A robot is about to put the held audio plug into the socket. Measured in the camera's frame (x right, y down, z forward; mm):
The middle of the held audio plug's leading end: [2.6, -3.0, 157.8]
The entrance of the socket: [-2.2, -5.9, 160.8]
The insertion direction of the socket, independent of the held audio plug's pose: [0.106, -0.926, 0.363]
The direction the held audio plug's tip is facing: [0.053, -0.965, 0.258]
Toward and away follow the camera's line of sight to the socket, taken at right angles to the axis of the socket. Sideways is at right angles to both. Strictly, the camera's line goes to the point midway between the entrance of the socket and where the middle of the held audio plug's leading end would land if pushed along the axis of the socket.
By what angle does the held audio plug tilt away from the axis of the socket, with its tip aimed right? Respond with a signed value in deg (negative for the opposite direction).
-3
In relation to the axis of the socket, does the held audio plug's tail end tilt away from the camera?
Yes
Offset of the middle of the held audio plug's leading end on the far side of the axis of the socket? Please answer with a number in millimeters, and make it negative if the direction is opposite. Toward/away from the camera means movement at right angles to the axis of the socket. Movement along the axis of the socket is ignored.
-2
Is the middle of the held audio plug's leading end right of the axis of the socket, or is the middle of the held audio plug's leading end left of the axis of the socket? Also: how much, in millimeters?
Right, 5 mm
